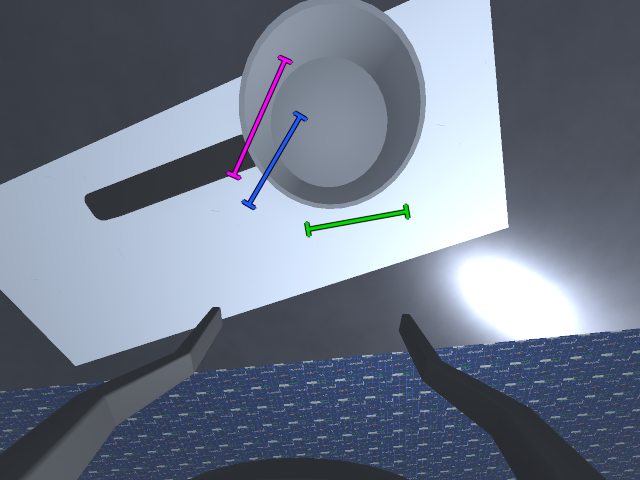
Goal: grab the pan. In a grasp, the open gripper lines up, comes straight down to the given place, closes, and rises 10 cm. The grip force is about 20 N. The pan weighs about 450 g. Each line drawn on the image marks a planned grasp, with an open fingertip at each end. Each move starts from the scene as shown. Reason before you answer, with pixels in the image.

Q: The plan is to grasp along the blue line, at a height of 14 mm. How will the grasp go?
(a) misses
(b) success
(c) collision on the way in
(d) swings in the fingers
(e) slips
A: Open fingertips: (248, 204) and (300, 116)
Way in: clear.
The fingers overlap it by 40 mm from their tips.
Width at the pads: 13 mm
Once gripped, the pads press on it about 25° from head-on.
Weight: about 450 g
Center of mass: (317, 129), 47 mm horizontally from the middle of where it's gripped
That's more twist than the pads can resist.
Answer: d

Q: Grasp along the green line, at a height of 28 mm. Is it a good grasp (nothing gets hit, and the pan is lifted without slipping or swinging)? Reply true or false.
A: Open fingertips: (307, 229) and (406, 211)
Way in: clear.
Between the pads: nothing. They close 13 mm to the side of it.
Answer: false
